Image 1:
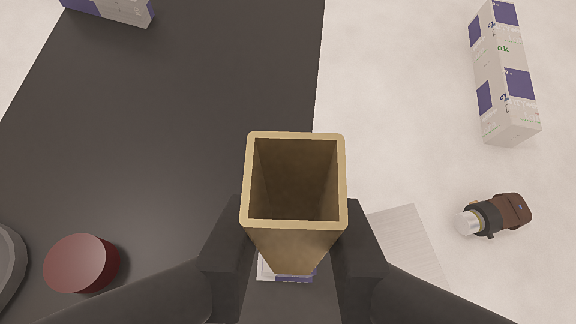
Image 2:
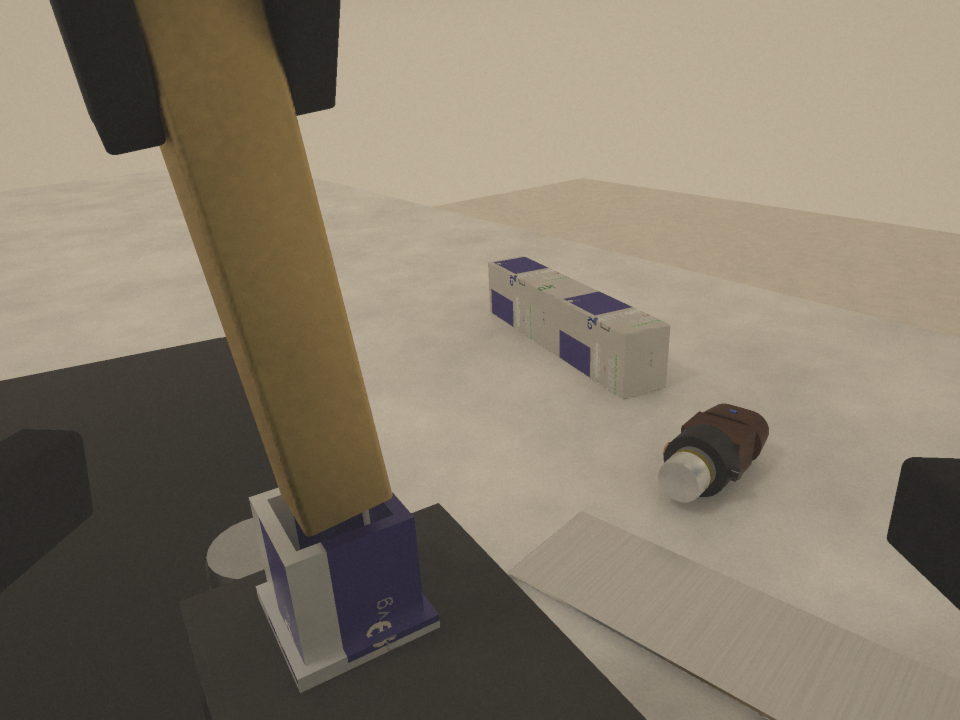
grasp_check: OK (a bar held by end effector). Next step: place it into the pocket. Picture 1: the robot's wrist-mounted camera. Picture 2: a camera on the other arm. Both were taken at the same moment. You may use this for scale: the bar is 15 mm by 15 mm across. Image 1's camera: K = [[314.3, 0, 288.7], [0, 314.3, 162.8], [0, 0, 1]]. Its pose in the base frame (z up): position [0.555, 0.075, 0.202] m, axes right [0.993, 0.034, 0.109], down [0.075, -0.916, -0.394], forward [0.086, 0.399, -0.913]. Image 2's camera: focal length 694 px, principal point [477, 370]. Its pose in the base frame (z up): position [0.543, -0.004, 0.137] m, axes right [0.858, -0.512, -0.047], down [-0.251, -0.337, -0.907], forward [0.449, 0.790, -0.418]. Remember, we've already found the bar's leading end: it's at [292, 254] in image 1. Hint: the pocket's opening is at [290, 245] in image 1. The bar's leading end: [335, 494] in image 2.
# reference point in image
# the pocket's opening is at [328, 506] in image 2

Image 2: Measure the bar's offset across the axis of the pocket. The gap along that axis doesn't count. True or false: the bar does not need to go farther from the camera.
False
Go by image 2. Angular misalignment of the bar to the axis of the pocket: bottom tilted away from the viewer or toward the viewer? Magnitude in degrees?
Away, 2 degrees
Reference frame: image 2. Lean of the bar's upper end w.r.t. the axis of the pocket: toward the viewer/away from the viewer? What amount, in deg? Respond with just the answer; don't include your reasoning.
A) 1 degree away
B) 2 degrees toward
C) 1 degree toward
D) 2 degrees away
B
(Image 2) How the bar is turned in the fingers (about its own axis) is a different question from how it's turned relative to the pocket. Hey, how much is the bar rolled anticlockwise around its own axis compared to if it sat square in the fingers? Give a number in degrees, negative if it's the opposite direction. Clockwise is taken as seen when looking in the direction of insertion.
0
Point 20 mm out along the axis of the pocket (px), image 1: [296, 237]
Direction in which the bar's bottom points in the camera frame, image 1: [0.01, 0.40, 0.92]
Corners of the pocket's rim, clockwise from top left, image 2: [266, 499], [356, 469], [393, 514], [296, 551]
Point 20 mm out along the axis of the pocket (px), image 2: [312, 405]
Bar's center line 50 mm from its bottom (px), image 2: [245, 196]
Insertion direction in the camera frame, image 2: [0.05, 0.91, 0.42]
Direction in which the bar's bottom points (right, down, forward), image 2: [0.14, 0.87, 0.47]
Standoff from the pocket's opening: 0.51 cm
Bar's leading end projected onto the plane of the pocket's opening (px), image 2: [339, 519]
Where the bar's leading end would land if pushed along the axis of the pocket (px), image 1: [290, 256]
